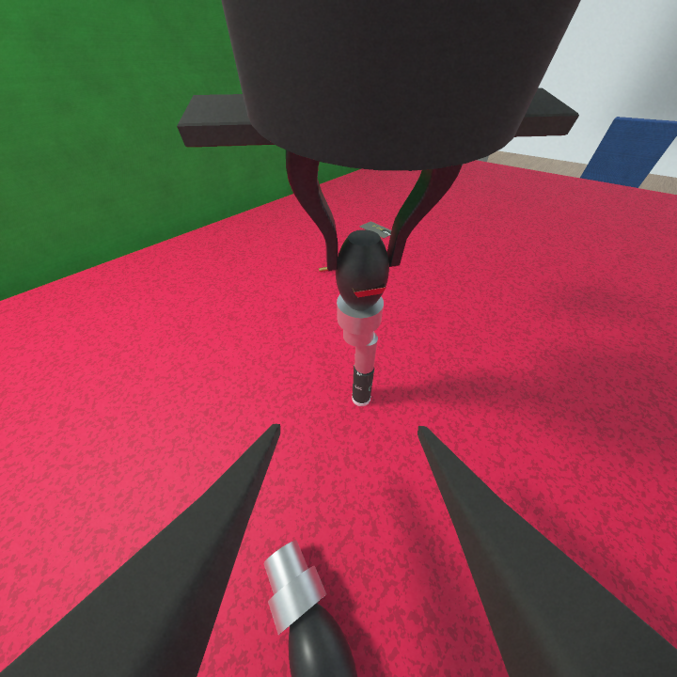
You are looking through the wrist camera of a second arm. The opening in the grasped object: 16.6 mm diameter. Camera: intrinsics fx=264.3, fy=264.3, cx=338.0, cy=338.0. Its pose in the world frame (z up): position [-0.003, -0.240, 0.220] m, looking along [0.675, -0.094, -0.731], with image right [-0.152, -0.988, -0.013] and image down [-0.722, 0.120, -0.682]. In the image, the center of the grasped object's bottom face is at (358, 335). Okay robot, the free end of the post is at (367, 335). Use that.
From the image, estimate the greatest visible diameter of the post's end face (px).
16
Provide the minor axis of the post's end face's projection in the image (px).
12
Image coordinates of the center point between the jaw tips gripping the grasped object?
(362, 263)
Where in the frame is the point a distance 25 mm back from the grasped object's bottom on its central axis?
(359, 308)
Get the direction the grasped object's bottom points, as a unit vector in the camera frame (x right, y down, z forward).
[0.02, 0.66, 0.75]
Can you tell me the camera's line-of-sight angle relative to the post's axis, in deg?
44
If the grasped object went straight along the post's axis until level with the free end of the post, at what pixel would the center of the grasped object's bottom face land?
(358, 335)
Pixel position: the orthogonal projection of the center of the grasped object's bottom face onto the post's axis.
(367, 335)
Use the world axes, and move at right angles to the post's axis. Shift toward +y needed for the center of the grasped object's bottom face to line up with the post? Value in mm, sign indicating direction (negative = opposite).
-6.3
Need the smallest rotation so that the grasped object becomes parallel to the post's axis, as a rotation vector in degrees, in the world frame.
[0, 2, 0]
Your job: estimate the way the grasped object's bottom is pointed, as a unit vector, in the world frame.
[0.03, -0.01, -1.00]
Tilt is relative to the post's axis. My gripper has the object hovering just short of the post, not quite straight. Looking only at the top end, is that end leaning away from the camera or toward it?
Toward the camera.
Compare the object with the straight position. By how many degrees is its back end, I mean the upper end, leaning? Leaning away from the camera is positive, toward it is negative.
-2°
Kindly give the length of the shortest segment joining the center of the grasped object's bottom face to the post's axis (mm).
6.4
